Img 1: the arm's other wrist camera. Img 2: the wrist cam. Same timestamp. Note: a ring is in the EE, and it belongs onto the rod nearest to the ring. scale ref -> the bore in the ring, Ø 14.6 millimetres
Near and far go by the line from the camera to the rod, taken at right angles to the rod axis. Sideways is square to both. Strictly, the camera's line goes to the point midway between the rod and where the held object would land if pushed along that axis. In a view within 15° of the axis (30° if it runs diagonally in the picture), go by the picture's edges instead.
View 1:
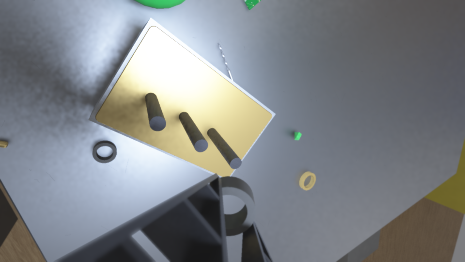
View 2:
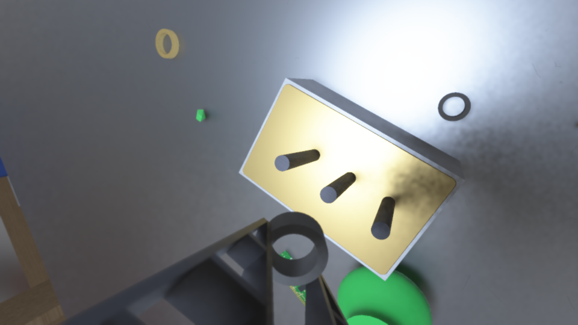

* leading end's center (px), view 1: [228, 198]
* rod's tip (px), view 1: [201, 145]
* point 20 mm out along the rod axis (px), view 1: [210, 161]
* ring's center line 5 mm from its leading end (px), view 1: [228, 205]
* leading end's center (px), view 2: [293, 240]
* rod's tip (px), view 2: [328, 195]
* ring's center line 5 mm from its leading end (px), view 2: [293, 248]
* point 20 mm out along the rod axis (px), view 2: [316, 204]
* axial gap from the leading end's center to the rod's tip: 56.8 mm
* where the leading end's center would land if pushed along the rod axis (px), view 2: [334, 201]
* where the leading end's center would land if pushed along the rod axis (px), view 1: [196, 142]
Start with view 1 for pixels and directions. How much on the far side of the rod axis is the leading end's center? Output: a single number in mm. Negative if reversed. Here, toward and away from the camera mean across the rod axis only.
-4.3
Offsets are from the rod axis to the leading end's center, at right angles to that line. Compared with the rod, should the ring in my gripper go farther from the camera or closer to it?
It should go farther from the camera.
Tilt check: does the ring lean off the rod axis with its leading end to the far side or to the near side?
far side
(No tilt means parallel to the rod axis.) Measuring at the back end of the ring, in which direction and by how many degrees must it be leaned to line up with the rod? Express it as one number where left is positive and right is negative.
-16°
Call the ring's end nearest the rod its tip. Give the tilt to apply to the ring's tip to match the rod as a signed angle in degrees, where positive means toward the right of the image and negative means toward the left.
-16°
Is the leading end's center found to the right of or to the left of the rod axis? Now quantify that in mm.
1.5 mm left
